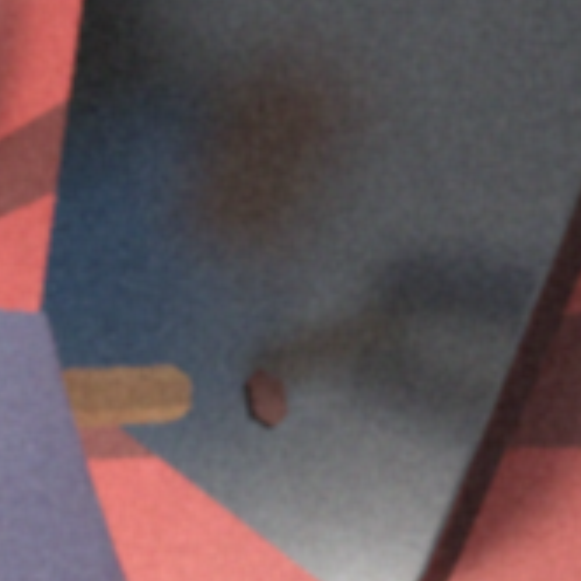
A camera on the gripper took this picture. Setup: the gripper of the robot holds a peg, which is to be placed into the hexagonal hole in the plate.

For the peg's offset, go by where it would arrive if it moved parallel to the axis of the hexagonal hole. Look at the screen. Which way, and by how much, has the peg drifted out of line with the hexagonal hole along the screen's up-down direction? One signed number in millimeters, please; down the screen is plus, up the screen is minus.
-4 mm
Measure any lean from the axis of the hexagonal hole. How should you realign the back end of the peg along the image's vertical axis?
Tilt it down
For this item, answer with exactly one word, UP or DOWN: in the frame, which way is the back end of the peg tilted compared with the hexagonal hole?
UP
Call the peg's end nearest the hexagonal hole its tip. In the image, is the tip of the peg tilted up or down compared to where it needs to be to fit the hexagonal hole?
down
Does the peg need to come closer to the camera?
Yes.
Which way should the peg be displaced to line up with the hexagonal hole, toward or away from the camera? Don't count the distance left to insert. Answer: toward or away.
toward
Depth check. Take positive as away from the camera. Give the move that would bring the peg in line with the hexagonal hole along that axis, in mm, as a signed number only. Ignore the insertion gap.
-8
